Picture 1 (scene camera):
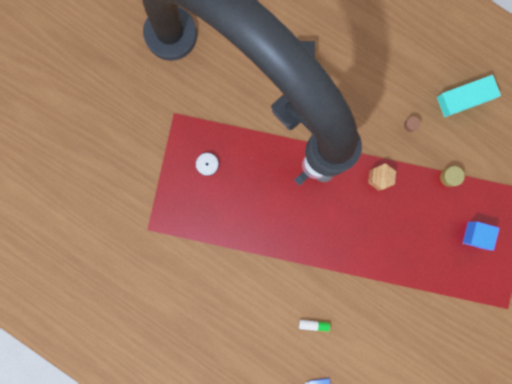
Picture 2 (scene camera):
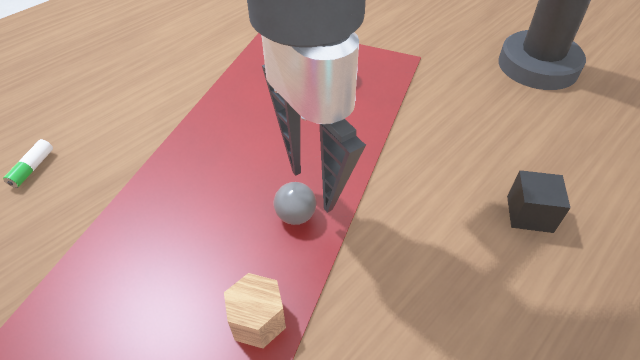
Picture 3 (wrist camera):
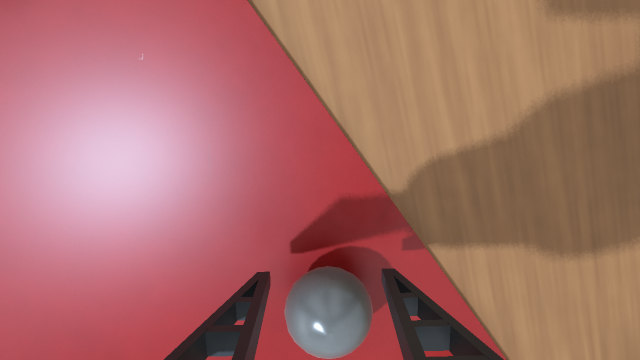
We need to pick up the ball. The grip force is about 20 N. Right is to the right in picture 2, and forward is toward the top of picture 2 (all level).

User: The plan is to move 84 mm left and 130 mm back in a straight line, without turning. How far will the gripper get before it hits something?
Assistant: About 15 mm
